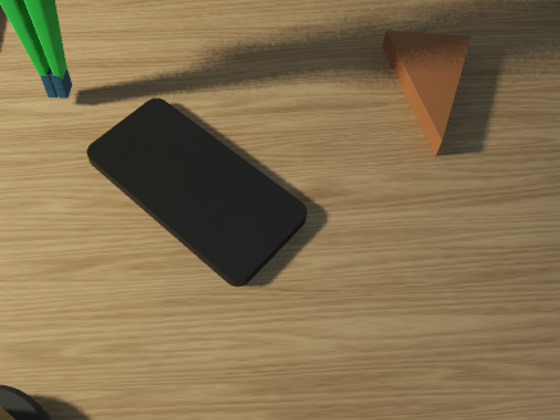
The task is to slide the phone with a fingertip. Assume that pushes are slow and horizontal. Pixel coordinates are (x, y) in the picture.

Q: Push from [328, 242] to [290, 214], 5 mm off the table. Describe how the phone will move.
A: It slides along with almost no turn.
